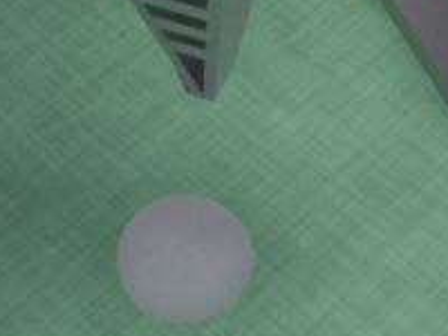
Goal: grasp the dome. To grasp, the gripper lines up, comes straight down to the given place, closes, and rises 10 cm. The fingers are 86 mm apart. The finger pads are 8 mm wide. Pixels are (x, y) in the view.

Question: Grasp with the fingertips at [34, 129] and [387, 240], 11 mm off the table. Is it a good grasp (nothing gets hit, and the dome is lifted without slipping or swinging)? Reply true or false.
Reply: false
